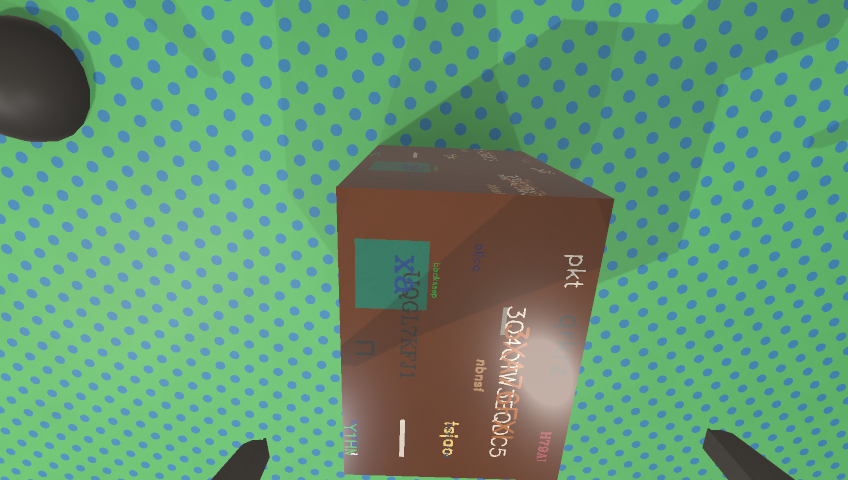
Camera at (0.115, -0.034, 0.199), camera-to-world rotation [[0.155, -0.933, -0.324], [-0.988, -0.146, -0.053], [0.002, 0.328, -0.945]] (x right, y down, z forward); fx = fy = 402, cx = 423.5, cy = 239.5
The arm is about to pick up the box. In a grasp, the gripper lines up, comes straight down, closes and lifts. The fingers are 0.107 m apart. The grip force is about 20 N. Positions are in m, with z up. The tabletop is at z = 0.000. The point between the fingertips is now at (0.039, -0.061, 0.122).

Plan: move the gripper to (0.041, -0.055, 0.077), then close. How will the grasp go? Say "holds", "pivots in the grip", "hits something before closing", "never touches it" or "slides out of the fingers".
holds

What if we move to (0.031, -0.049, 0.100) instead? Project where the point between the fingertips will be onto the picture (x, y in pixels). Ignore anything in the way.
(430, 400)

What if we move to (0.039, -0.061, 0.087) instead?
(470, 357)

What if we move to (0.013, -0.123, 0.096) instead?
(641, 463)

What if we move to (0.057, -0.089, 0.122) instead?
(616, 396)

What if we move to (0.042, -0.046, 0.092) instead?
(426, 354)

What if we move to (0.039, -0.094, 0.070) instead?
(550, 341)
